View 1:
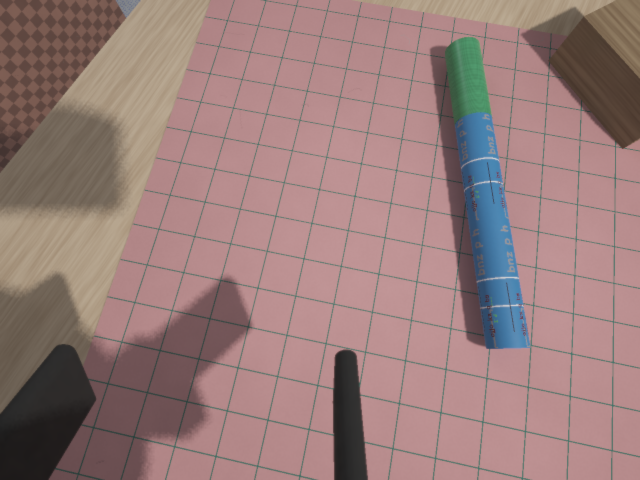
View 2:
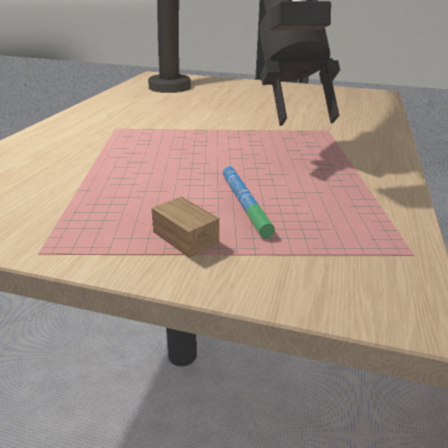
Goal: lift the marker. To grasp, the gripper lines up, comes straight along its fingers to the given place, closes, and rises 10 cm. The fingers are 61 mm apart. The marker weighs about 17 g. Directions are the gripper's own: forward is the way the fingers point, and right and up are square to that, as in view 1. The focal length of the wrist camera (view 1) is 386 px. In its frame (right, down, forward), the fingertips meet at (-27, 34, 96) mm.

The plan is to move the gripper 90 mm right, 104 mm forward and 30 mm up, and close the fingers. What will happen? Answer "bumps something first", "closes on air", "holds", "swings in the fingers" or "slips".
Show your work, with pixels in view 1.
Open fingertips: (397, 142) and (536, 144)
Their height above the table: 12 mm
Way in: clear.
The fingers overlap it by 16 mm from their tips.
Width at the pads: 15 mm
Once gripped, the pads press on it about 10° from head-on.
Weight: about 17 g
Center of mass: (482, 182)
The pads can hold that.
Answer: holds

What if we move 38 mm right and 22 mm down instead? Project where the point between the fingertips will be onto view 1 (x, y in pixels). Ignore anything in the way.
(359, 432)

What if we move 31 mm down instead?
(224, 449)

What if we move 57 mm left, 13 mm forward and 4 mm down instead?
(25, 343)

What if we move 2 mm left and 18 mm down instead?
(213, 420)
